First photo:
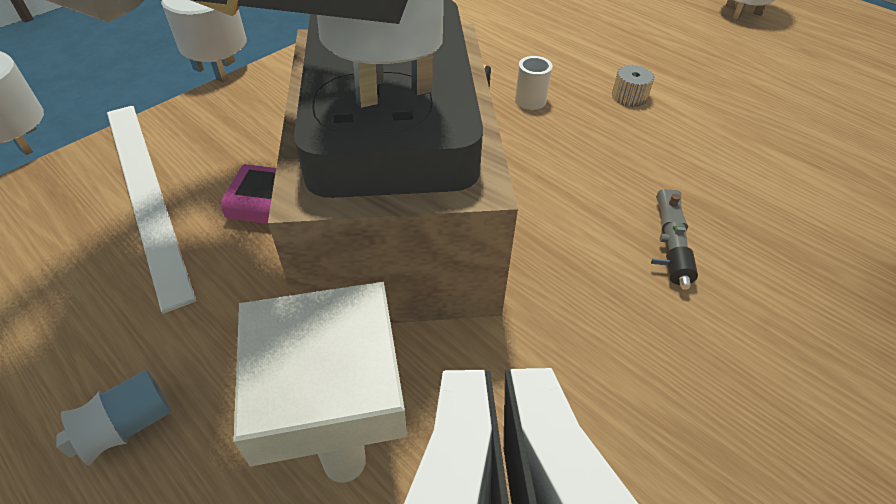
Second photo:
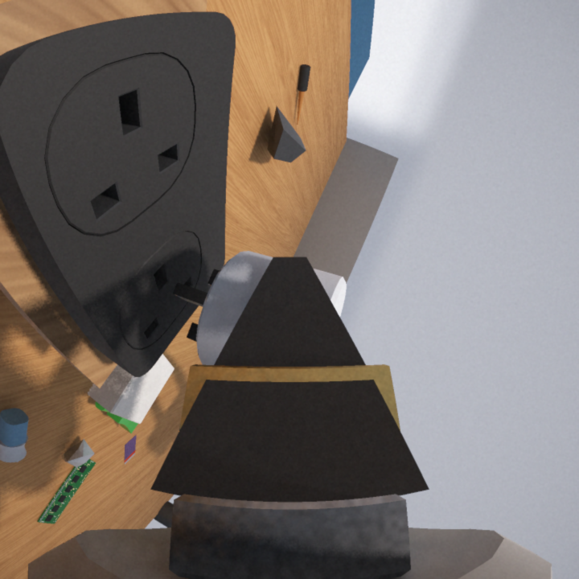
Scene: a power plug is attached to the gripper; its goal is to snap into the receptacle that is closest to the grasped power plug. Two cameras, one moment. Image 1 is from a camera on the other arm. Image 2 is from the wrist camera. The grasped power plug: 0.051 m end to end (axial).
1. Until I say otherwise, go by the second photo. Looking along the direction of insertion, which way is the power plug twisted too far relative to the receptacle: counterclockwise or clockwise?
counterclockwise
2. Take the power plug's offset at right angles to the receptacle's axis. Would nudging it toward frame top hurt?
Yes
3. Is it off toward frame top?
Yes
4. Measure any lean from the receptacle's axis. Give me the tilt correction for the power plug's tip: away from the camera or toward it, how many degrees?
Toward the camera, 8°
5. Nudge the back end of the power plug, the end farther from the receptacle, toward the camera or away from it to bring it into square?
Away from it
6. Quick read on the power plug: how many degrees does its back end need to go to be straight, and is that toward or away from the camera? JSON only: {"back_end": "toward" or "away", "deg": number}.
{"back_end": "away", "deg": 8}
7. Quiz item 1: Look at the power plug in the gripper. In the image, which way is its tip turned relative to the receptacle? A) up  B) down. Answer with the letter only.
B
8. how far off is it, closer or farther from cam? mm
farther, 4.8 mm
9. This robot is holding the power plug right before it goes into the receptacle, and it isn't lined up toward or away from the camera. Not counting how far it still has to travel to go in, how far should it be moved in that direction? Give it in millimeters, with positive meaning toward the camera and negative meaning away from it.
+4.8 mm
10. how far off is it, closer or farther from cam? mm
farther, 4.8 mm
